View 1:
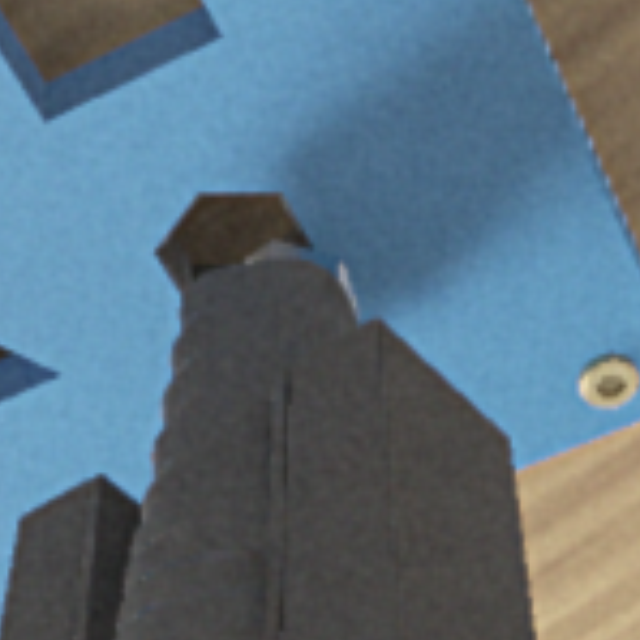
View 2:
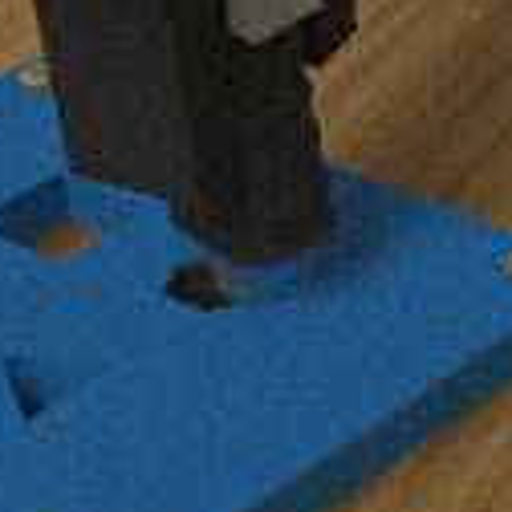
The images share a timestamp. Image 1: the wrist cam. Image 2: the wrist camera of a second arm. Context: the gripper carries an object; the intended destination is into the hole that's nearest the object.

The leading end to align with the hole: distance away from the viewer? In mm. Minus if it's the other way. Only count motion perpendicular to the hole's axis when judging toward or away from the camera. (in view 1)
-3
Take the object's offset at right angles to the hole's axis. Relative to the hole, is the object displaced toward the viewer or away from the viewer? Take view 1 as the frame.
Away from the viewer
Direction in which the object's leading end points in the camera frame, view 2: [0.09, 0.83, 0.55]
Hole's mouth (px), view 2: (219, 281)
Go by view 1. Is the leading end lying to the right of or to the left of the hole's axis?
Right
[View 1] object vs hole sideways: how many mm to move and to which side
4 mm, left
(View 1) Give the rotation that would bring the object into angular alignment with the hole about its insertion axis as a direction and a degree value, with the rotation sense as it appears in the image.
anticlockwise 9 deg
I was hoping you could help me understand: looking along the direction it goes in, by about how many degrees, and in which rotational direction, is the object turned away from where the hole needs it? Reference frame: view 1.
9° clockwise
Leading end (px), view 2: (267, 277)
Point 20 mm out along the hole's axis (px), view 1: (253, 426)
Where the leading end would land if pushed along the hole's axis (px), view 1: (289, 286)
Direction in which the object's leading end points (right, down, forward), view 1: [0.15, -0.70, 0.70]
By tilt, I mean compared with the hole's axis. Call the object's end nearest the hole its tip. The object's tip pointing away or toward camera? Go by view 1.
toward
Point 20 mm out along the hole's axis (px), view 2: (205, 95)
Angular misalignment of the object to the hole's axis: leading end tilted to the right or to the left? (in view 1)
Right
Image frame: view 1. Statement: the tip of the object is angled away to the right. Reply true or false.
true
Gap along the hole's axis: 1 mm
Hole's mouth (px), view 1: (235, 253)
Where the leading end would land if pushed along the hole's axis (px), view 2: (267, 285)
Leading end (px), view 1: (290, 293)
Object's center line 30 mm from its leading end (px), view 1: (250, 595)
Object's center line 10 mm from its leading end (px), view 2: (248, 193)
